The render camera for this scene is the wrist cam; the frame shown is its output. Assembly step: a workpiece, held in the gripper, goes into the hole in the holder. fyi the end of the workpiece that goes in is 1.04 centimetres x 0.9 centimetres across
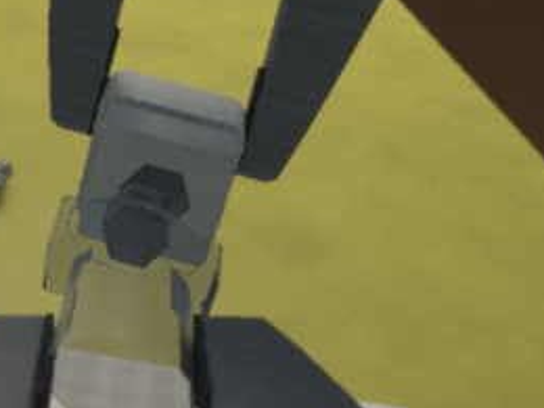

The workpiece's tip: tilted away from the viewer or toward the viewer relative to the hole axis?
Away

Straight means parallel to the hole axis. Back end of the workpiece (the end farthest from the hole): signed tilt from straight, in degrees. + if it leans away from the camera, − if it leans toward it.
-9°

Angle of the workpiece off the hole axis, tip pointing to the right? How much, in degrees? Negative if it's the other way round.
-1

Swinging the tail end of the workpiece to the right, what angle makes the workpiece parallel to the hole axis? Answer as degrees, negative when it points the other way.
-1

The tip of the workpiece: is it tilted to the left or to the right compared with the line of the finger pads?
Right

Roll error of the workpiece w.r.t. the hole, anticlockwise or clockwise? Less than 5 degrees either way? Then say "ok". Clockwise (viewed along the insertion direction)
ok

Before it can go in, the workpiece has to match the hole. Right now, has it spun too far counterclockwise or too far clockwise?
clockwise

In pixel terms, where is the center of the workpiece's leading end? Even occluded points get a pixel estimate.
(138, 212)

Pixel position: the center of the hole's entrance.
(155, 197)

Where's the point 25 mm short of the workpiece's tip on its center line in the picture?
(133, 261)

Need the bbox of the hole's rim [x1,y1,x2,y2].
[119, 164, 190, 230]

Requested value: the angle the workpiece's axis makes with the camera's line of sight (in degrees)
15

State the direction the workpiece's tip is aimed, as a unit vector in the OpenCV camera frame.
[0.02, -0.27, 0.96]

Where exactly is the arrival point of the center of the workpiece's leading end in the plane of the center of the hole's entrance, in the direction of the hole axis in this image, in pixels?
(140, 196)

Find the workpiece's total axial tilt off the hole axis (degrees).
9

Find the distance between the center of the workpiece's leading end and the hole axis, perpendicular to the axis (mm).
2
